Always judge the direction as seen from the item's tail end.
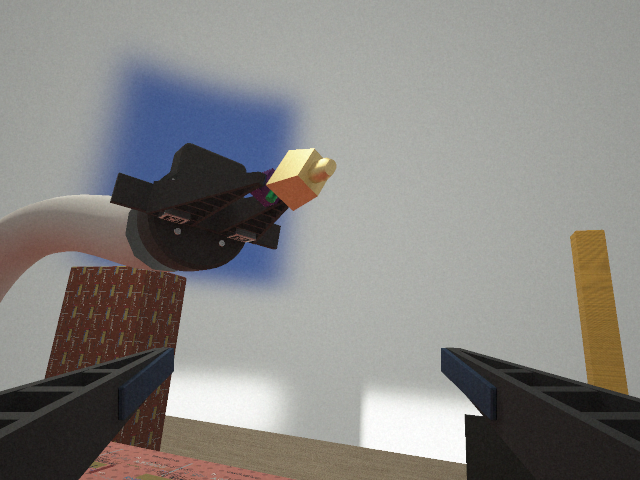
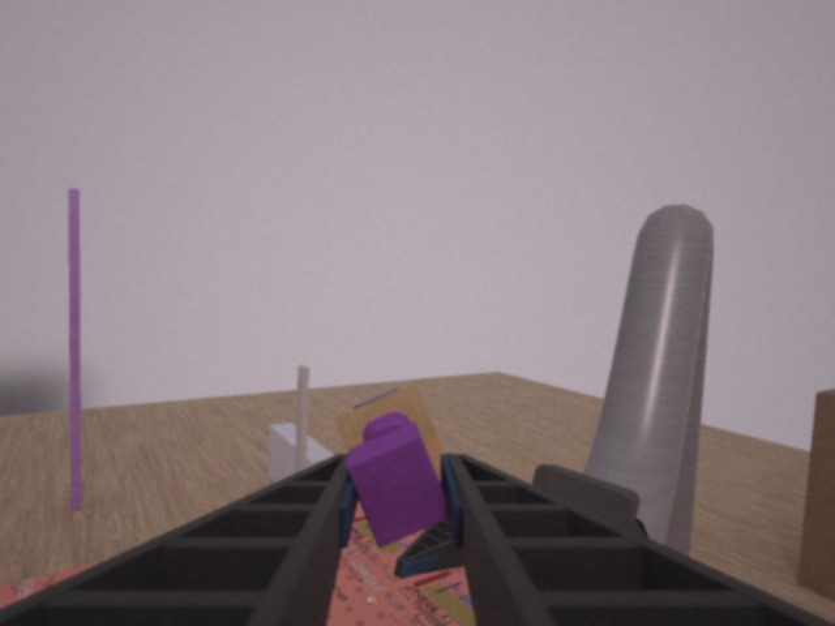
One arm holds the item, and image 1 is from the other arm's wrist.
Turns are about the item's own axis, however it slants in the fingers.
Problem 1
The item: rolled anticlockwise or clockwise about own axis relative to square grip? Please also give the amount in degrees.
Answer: anticlockwise, 22.5°
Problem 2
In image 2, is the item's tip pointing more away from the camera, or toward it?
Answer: away
